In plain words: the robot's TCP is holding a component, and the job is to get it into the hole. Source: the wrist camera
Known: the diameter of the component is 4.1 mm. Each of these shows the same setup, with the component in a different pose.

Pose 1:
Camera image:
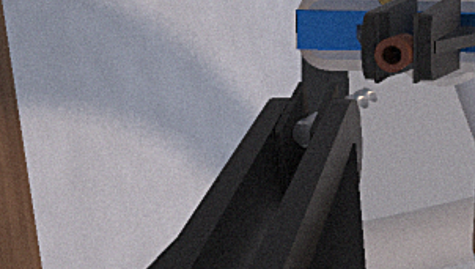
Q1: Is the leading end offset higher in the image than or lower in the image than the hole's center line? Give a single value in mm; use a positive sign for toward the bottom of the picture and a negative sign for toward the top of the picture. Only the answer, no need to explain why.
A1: +7.0

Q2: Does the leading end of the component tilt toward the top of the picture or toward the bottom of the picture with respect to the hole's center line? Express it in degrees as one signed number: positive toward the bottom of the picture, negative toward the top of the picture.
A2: 0

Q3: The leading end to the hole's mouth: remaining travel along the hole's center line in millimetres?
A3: Unclear when looking along the axis: roughly 2 to 25 mm. A look from the side would help.

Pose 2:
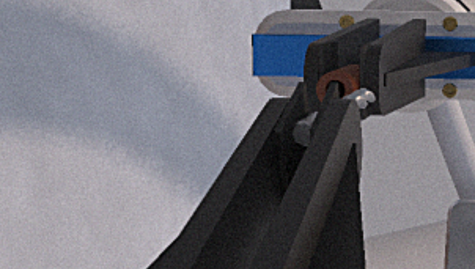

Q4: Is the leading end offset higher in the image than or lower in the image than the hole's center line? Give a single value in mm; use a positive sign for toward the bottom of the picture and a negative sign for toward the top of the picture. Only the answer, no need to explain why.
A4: +0.6

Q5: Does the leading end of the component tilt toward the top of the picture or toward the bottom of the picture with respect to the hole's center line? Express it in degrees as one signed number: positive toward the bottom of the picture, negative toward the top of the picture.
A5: 0

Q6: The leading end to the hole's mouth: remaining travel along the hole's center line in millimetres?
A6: Unclear when looking along the axis: roughly 0 to 7 mm. A look from the side would help.

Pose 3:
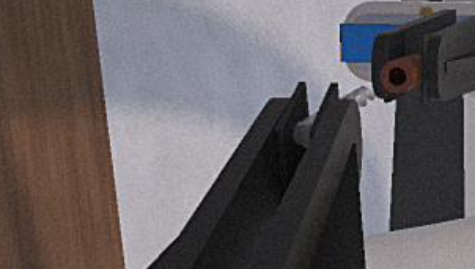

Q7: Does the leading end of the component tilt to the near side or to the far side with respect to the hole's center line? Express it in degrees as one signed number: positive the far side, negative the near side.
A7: +7
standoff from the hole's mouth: 25.8 mm

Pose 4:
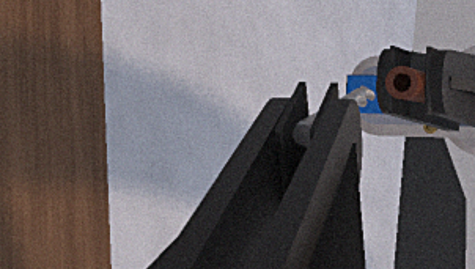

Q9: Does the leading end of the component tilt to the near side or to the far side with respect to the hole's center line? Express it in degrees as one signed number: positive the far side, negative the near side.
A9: +9
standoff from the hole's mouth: 27.8 mm

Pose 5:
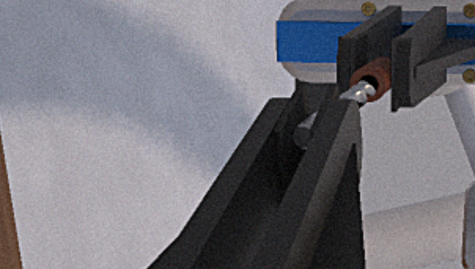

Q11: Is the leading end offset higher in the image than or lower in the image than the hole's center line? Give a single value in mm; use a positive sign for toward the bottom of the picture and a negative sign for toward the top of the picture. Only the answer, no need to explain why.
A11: -0.6

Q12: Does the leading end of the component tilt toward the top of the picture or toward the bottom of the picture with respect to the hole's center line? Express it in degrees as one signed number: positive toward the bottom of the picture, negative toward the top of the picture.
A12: 0

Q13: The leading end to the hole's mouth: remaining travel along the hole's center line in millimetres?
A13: Unclear when looking along the axis: roughly 0 to 13 mm. A look from the side would help.

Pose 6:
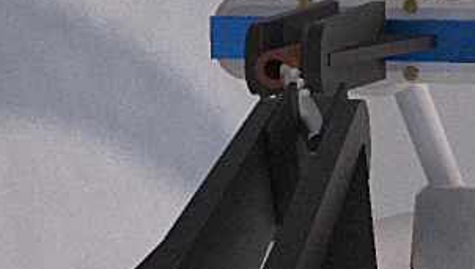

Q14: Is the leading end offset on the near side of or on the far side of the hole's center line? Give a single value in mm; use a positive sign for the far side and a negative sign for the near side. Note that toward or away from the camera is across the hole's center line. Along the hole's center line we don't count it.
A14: -4.0

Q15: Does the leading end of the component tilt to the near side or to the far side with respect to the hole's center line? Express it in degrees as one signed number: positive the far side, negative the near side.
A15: +16
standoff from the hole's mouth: 4.2 mm

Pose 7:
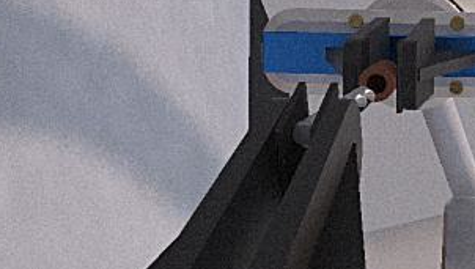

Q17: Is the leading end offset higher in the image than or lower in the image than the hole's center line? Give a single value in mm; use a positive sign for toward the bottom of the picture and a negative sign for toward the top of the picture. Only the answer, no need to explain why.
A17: +0.9

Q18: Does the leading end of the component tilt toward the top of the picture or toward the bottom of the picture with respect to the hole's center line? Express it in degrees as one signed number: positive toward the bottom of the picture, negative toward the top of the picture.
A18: -1

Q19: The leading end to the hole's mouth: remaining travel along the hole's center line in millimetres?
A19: Unclear when looking along the axis: roughly 0 to 15 mm. A look from the side would help.

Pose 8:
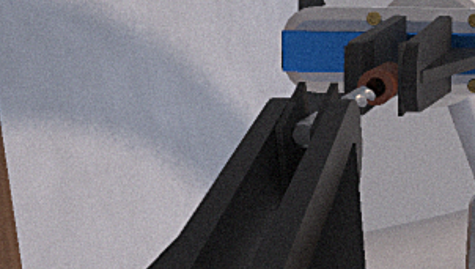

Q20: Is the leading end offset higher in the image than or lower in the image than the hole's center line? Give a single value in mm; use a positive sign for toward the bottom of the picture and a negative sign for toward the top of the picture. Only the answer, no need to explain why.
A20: 0.0

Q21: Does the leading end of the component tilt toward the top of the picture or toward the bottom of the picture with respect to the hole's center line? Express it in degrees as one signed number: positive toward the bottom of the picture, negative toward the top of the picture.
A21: 0

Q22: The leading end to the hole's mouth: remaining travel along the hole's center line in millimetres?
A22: Unclear when looking along the axis: roughly 0 to 14 mm. A look from the side would help.
